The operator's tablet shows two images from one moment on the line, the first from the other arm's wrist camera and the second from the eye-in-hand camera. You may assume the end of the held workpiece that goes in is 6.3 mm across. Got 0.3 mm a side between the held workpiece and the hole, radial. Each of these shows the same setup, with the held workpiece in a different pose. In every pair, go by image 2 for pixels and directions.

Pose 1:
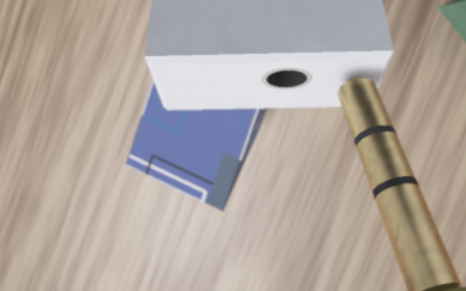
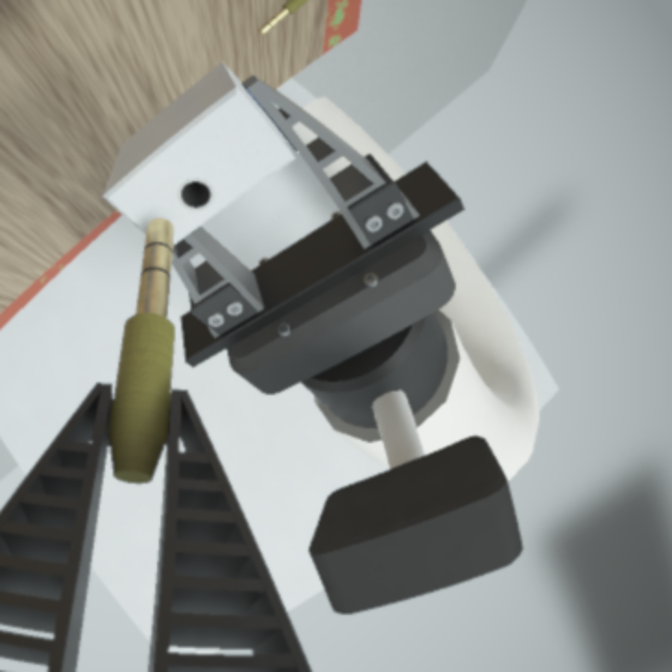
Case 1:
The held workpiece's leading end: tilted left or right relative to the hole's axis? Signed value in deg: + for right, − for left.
1
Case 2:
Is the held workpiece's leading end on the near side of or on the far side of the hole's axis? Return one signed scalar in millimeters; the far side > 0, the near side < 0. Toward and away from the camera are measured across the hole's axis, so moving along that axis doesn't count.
8
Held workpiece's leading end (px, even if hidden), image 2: (161, 225)

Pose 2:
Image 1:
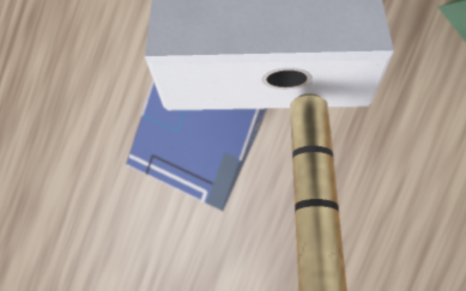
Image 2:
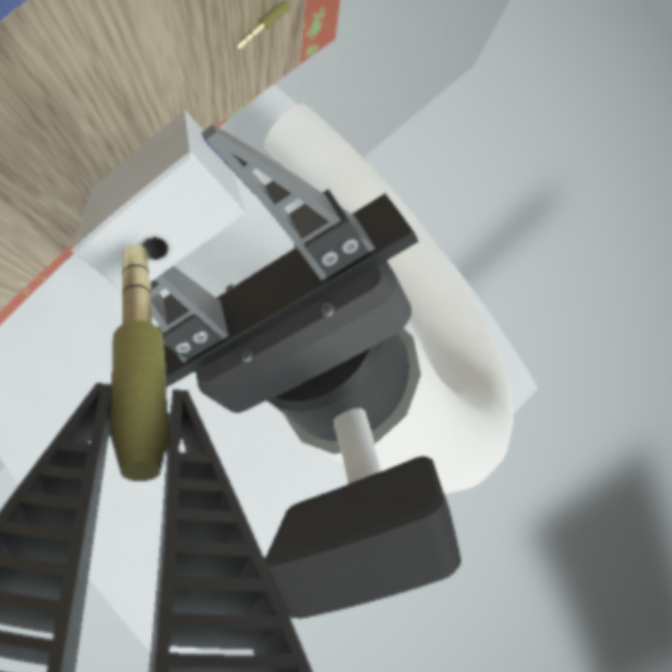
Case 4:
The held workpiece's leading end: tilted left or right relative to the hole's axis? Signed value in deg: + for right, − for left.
-4
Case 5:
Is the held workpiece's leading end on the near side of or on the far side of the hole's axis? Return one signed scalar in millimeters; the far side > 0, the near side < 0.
0
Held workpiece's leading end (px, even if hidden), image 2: (135, 253)

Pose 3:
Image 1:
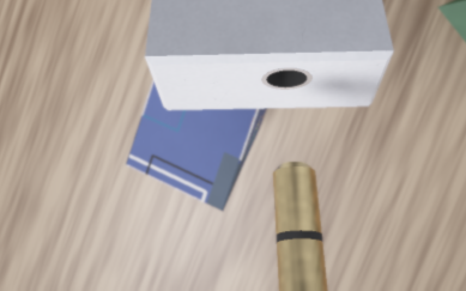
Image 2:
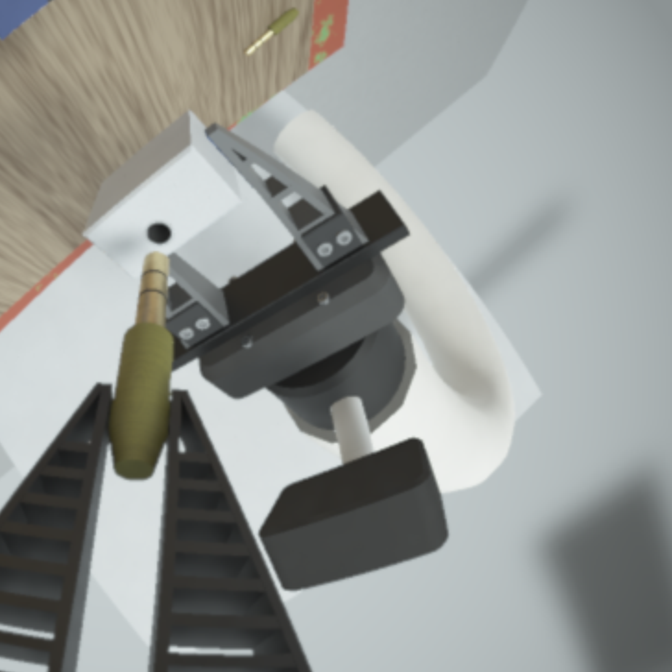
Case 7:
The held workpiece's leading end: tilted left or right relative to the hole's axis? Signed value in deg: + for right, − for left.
0
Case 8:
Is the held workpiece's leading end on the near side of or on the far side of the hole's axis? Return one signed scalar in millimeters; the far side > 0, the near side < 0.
0
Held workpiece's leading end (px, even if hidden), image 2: (156, 260)

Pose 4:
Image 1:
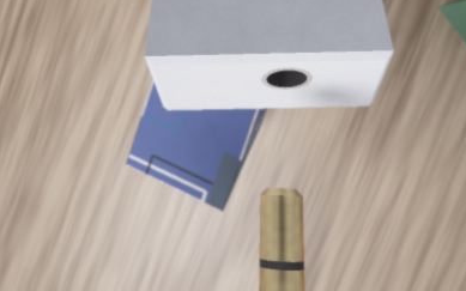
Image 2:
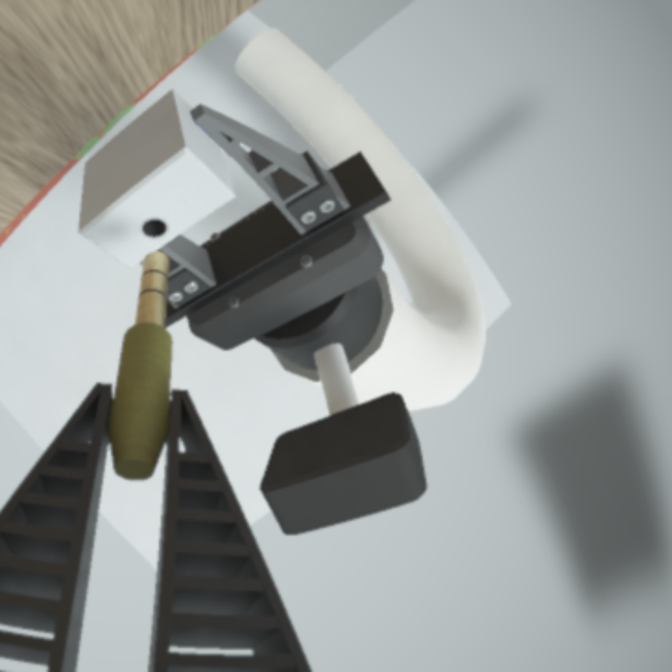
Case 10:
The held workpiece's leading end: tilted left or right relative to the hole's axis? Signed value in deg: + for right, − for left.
5
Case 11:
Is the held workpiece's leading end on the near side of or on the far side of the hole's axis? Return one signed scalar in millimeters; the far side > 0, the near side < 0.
-3
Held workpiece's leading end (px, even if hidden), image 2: (156, 260)
